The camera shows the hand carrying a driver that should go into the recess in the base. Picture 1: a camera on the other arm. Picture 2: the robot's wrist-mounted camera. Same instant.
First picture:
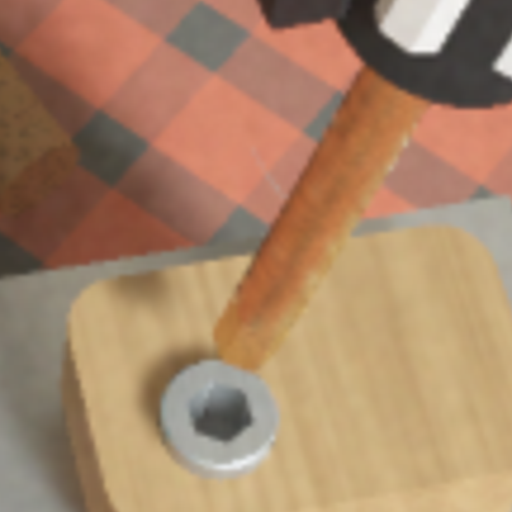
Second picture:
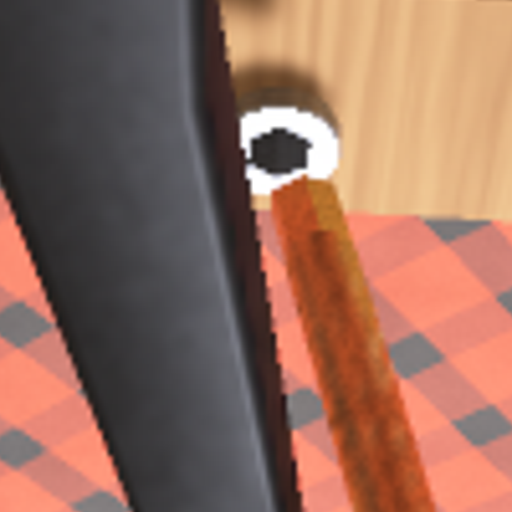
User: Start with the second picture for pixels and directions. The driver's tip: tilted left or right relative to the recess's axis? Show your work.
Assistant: Tip at (301, 196)
30 mm back along its center line: (359, 389)
If it were straight, that would be at (308, 391)
The difference has a component of 51.4 px right
At about 9.85 px/mm, that's 51.4 / 9.85 = 5.2 mm
Its back end leans asin(5.2 / 30) = 10° that way, so its tip points left
=> left
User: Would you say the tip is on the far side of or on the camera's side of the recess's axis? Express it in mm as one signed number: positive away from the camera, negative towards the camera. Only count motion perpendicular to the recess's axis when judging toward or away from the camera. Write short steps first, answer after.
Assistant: The second picture: tip at (301, 196), recess at (279, 152)
The first picture: tip at (242, 345), recess at (219, 411)
Let g be the gap along the axis, d the offset away from the second picture's camera, and s the offset to the right in the second picture
s ≈ 2.5 mm
In the second picture it looks 5.1 mm out along the axis: 0.65 g + 0.76 d - 0.01 s = 5.1
In the first picture it looks 8.2 mm out along the axis: 0.44 g - 0.76 d + 0.47 s = 8.2
Solving: g = 11.1 mm, d = -2.8 mm
=> -2.8
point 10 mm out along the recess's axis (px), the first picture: (229, 375)
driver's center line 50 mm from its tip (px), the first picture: (379, 114)
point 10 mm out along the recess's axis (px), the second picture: (280, 208)
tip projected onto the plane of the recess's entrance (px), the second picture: (299, 134)
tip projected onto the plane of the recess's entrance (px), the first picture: (231, 386)
